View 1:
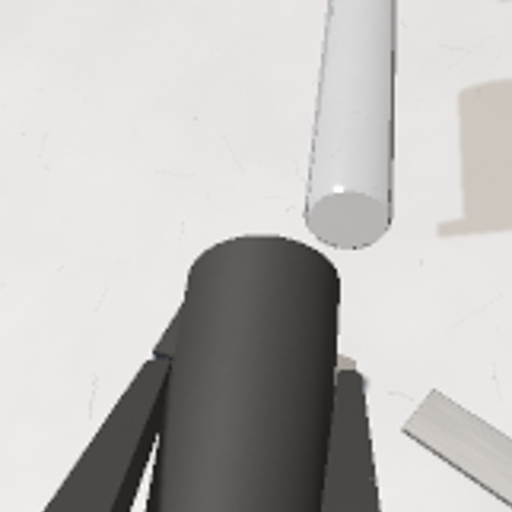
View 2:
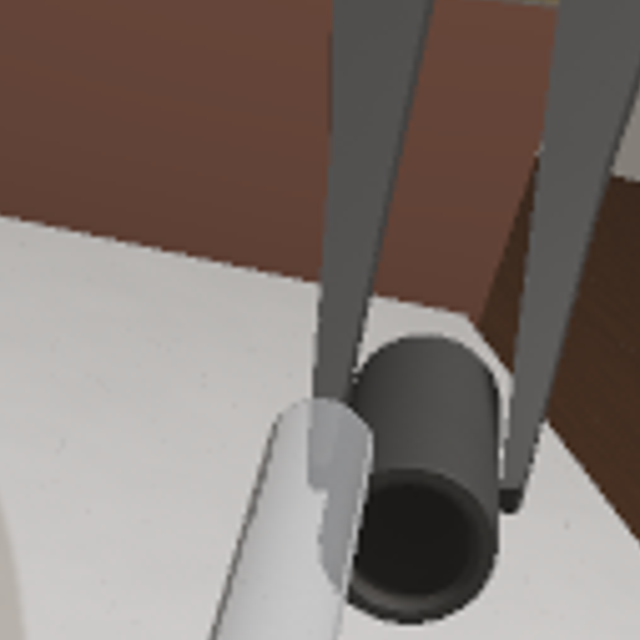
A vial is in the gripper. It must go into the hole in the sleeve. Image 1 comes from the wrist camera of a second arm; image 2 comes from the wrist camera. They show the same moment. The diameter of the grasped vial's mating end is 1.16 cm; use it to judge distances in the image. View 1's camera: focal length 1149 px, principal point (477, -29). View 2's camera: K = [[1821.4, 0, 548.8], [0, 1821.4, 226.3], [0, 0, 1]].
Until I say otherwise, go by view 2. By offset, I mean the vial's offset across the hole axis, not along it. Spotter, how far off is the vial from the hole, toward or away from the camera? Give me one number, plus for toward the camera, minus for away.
+11.6 mm

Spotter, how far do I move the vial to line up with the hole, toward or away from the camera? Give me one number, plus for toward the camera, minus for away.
-11.6 mm

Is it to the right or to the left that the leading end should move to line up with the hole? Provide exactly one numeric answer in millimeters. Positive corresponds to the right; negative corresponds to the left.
11.6

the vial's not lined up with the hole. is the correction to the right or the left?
to the right

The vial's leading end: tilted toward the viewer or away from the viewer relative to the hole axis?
Toward

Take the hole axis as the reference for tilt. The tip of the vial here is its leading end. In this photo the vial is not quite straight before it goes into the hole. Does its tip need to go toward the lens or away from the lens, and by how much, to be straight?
Away from the lens, 6°
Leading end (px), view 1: (348, 220)
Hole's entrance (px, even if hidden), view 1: (264, 282)
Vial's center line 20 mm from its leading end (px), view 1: (354, 124)
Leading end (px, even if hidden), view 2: (322, 440)
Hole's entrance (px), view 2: (408, 546)
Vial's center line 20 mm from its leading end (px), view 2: (298, 540)
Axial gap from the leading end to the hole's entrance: 0.7 mm
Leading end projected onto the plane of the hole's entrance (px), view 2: (322, 438)
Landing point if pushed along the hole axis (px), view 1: (347, 224)

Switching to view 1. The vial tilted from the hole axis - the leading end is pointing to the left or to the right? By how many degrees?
Left, 1 degree

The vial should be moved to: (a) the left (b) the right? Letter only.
a

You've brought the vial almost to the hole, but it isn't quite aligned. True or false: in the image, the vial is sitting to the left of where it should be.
False
